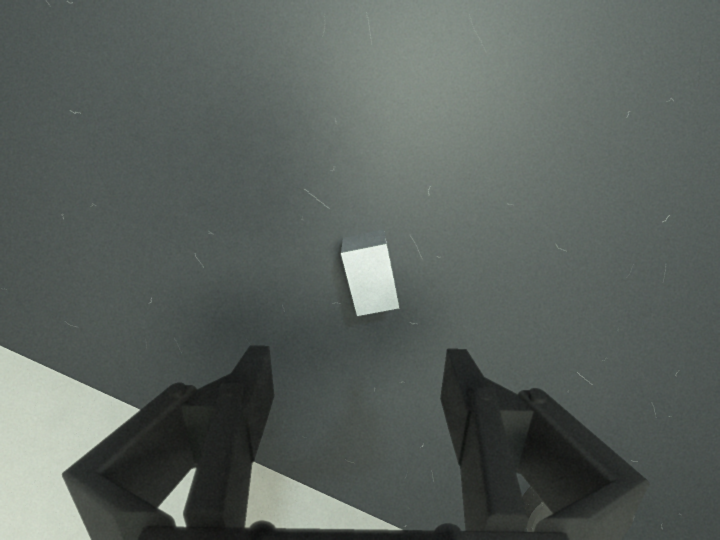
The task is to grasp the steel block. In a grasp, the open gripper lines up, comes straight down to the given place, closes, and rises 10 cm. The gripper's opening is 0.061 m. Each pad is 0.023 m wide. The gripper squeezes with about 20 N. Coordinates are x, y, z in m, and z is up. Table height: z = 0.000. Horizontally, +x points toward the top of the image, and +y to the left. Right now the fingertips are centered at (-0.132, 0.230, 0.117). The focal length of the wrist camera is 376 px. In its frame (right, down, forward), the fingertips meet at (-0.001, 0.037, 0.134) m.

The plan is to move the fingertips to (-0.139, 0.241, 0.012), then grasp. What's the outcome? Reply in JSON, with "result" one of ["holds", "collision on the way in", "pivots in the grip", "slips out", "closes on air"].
{"result": "collision on the way in"}

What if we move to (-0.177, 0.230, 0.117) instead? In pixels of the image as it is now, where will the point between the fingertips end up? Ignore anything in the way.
(358, 462)

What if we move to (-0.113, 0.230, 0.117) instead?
(357, 328)

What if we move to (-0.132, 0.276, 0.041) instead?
(275, 280)

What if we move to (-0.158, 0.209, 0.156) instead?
(431, 537)

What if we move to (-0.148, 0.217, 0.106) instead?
(391, 389)

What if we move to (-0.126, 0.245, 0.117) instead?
(315, 360)

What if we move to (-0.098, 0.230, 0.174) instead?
(353, 435)

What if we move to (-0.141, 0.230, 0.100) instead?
(358, 364)
